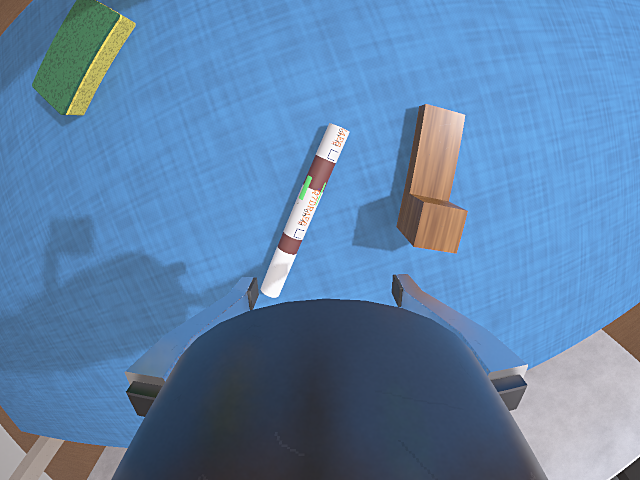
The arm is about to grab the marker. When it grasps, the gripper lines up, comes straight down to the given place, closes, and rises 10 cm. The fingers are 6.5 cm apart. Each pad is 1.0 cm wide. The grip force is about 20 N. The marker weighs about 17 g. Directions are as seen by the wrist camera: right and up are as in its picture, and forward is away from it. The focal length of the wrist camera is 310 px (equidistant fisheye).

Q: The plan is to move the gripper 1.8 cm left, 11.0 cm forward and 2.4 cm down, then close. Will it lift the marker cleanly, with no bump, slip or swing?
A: No.

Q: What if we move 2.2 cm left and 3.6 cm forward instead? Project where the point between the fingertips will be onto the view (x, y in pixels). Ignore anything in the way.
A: [287, 276]

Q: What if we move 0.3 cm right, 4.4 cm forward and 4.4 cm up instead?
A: [329, 204]
